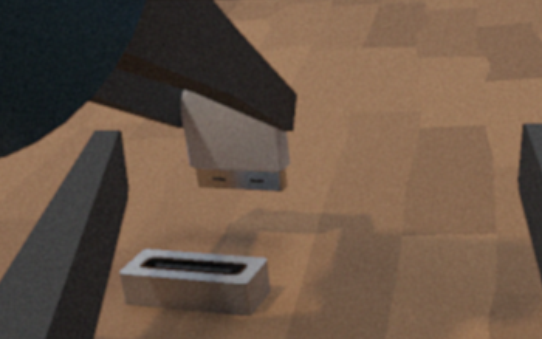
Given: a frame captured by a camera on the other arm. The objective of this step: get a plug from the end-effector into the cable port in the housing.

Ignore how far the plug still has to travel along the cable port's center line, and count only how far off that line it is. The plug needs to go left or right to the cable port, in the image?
Left
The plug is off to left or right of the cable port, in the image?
Right
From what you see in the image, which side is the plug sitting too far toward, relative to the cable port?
The right
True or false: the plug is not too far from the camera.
False
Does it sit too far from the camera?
Yes.
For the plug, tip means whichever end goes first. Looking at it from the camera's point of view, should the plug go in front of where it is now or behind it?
front
